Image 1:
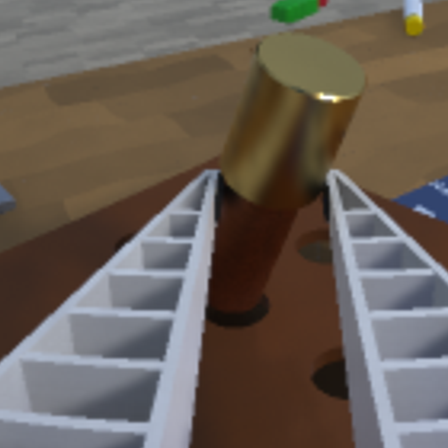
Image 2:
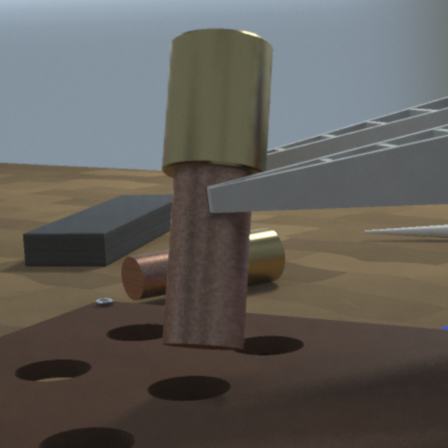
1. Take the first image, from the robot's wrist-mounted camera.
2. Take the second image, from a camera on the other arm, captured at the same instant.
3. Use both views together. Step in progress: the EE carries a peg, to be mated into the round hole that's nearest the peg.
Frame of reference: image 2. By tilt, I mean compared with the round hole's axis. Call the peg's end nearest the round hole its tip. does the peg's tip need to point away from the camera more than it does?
yes

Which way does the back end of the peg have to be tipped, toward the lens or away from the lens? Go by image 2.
Toward the lens

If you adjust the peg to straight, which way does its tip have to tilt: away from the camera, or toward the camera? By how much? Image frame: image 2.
Away from the camera, 18 degrees

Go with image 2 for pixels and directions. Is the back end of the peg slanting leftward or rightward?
It slants rightward.

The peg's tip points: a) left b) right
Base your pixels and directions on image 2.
a

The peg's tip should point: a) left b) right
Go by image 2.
b

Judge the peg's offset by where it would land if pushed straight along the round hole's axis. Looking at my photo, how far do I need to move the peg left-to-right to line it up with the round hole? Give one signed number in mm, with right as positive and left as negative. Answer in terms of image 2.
-4 mm

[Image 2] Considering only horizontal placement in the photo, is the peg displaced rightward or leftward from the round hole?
It's displaced rightward.
